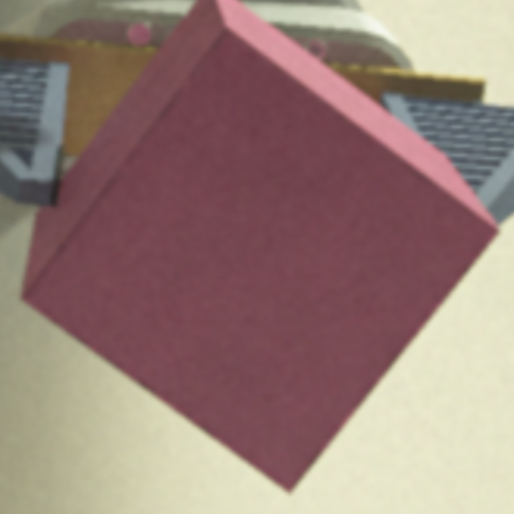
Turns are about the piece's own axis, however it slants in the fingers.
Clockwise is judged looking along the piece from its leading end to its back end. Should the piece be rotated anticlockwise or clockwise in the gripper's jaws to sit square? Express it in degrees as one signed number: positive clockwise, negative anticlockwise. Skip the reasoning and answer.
-31.3
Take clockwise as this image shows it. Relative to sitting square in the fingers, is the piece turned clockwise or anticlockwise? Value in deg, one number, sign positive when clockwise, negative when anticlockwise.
31.3
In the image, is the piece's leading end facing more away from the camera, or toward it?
toward
